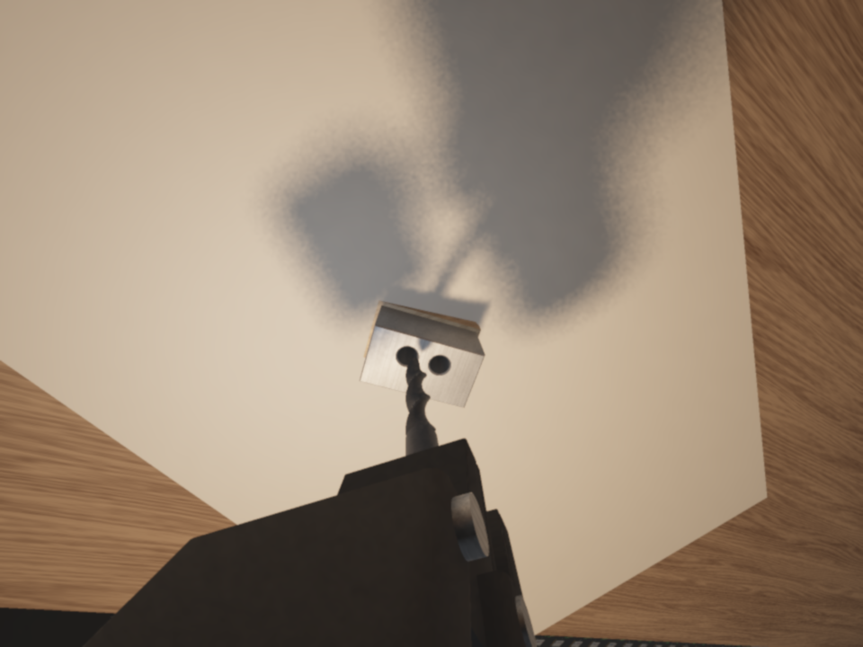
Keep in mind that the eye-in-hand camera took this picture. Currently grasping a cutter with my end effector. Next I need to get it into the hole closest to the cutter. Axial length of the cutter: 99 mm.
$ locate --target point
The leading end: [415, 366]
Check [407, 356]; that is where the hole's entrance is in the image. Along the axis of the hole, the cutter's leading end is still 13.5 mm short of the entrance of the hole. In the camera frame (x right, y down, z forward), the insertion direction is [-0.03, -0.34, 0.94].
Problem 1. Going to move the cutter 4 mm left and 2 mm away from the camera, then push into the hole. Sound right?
Not yet. Swing the cutter's tail end 2.0° left and 8.0° away from the camera, pivoting on its leading end. Then make that move, and push it straight in.
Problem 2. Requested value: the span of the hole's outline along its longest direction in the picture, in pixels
21 px
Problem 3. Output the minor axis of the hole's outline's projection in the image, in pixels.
19 px
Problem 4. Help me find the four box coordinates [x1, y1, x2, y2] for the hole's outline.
[396, 347, 417, 365]
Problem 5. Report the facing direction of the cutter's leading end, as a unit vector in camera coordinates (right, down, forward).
[-0.07, -0.21, 0.98]
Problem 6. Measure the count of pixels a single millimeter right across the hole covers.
2.3
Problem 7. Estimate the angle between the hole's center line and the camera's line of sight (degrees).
25.5°
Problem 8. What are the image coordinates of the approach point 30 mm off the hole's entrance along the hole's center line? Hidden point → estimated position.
[404, 392]
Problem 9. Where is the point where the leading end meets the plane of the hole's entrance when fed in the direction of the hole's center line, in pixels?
[416, 352]
